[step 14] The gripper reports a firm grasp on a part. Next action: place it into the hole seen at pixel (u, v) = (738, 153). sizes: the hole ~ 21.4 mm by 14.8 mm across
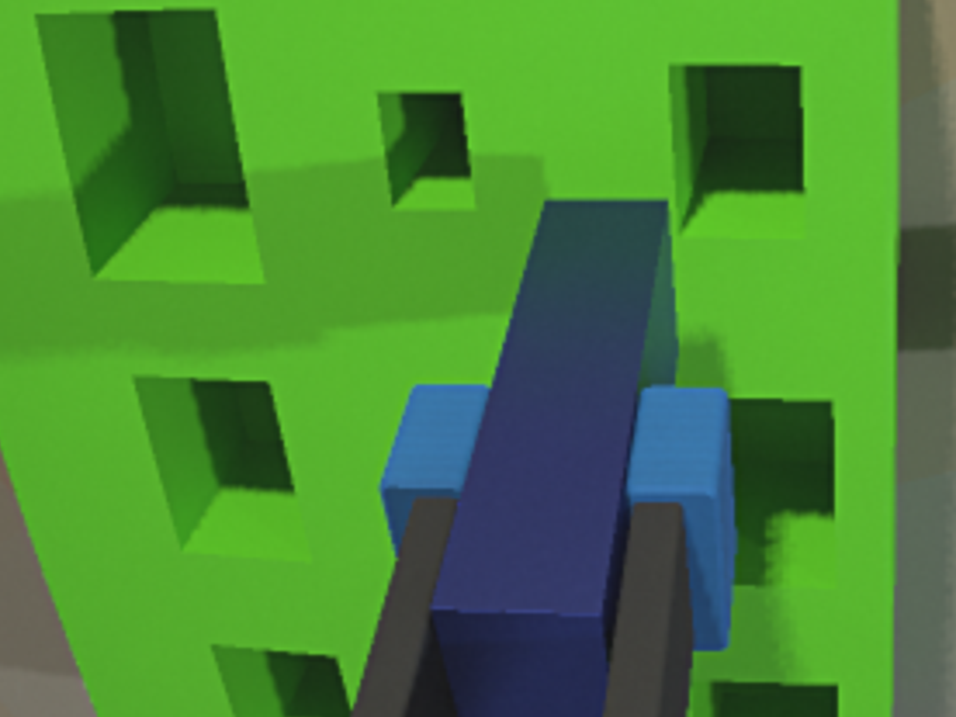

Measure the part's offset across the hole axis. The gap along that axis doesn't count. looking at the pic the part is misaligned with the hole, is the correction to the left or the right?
to the right

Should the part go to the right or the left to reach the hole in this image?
The right

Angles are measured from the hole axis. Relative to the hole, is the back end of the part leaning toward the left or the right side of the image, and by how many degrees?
Toward the right side, 4 degrees

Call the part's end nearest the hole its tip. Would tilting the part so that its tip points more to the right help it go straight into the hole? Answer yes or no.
yes

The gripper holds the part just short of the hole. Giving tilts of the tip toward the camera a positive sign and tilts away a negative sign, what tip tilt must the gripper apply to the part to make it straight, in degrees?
-4°

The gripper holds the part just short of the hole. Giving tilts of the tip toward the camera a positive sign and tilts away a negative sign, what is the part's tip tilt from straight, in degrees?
+4°

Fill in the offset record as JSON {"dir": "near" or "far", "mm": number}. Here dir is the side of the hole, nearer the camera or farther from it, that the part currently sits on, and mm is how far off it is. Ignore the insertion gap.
{"dir": "far", "mm": 13.0}

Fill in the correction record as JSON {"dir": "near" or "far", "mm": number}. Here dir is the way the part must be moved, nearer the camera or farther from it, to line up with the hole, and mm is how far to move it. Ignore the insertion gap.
{"dir": "near", "mm": 13.0}

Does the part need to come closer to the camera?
Yes.
